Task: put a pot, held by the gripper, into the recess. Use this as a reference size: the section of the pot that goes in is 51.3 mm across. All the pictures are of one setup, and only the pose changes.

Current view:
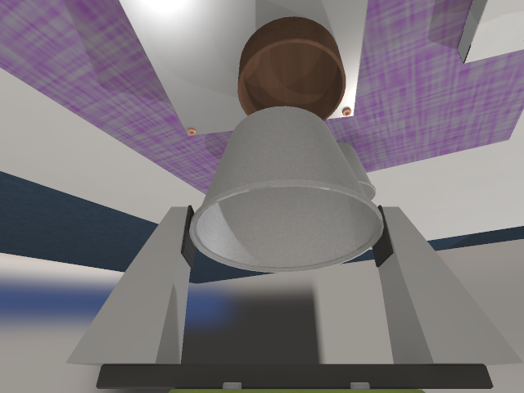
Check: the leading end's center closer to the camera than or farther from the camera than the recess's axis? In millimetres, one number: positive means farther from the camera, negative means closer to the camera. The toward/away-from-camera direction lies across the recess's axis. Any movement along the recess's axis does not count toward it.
4
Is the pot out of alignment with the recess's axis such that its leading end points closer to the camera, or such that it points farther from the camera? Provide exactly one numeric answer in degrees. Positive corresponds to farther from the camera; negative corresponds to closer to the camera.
0.0
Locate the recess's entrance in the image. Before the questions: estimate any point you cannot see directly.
[291, 93]
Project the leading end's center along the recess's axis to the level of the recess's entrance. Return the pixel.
[278, 100]

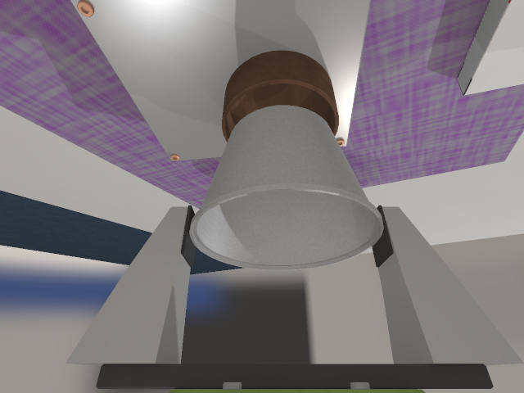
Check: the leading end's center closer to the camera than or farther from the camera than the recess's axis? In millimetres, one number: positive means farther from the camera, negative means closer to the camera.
0
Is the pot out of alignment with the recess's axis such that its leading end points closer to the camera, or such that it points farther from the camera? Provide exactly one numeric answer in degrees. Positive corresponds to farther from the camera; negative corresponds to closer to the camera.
0.0
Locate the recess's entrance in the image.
[279, 130]
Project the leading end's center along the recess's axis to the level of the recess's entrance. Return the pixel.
[279, 130]

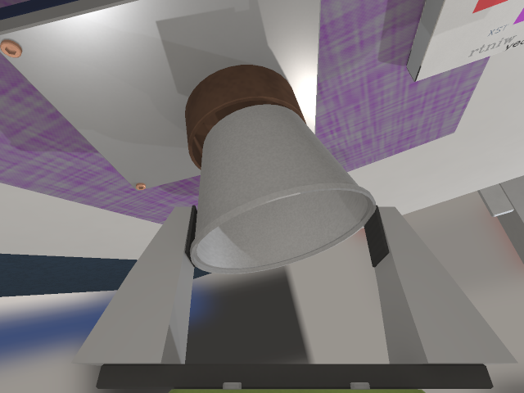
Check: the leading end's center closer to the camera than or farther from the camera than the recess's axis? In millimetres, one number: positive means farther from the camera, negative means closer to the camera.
-3
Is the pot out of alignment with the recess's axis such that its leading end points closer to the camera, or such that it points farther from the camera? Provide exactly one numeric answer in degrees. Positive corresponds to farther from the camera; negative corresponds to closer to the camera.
-1.9
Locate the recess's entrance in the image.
[249, 146]
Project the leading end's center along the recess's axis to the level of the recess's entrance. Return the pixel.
[254, 141]

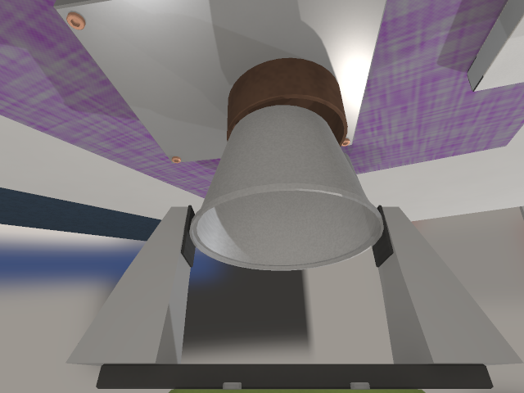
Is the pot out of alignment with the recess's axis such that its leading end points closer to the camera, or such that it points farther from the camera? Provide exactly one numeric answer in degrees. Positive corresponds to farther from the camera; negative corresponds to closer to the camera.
6.3
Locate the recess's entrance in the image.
[286, 140]
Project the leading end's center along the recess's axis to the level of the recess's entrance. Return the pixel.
[280, 140]

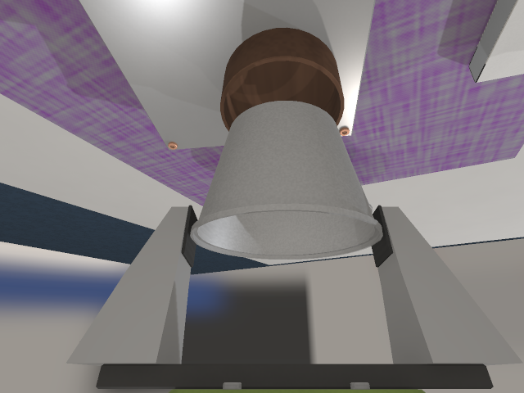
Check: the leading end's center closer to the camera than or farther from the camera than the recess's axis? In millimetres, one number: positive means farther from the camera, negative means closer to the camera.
4
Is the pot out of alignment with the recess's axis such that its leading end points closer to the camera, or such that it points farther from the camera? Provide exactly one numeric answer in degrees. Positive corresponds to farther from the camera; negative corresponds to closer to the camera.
-9.6
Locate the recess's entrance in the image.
[281, 114]
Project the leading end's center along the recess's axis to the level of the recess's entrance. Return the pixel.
[282, 120]

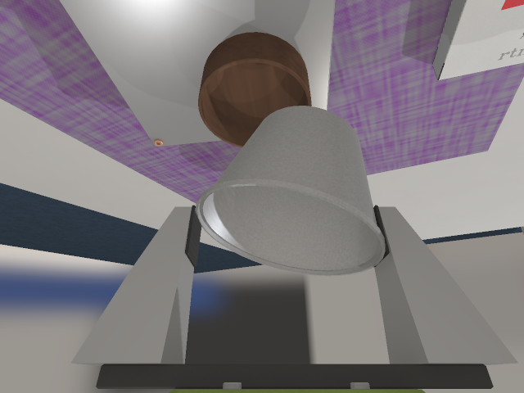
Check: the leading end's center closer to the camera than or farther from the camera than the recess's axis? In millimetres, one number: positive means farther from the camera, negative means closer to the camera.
4
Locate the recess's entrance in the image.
[255, 111]
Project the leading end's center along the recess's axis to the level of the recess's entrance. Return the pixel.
[302, 114]

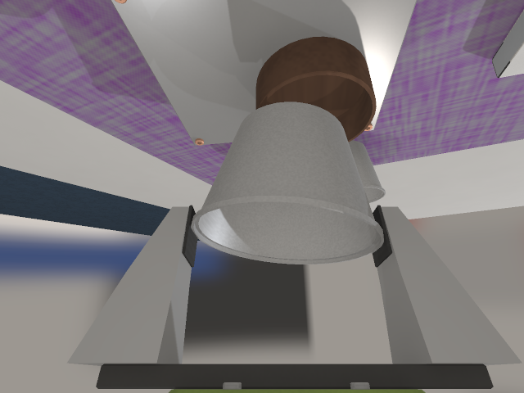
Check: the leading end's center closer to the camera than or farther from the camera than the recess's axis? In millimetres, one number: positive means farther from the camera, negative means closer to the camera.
-4
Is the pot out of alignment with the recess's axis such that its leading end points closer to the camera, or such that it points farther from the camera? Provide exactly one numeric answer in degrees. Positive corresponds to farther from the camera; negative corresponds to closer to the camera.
1.3
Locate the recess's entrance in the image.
[314, 120]
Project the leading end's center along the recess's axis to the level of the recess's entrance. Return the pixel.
[289, 118]

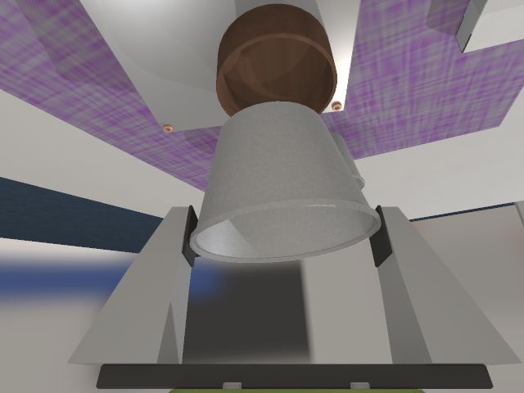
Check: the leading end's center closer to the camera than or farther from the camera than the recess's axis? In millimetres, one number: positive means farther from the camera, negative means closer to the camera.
7
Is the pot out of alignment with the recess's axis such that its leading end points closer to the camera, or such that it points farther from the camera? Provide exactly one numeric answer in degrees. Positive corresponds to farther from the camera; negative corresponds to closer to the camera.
-4.3
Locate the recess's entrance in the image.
[276, 91]
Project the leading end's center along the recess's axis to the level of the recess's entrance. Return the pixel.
[269, 103]
